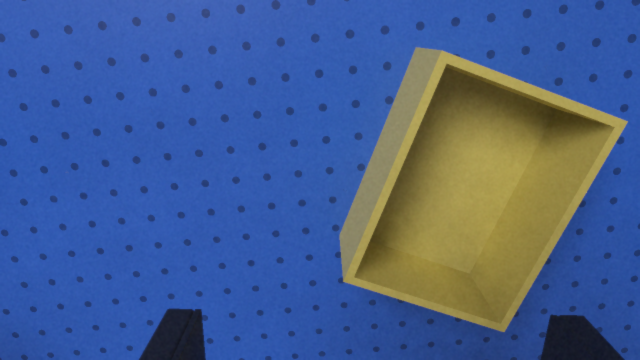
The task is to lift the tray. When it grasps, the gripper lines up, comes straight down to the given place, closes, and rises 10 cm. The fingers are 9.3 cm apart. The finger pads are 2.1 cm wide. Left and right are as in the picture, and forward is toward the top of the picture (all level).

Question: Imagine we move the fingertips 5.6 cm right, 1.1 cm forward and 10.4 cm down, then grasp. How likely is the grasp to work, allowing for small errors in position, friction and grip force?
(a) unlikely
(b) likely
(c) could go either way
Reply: a

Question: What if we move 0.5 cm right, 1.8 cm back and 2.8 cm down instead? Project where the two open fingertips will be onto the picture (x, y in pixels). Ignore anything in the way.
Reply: (244, 330) and (510, 334)
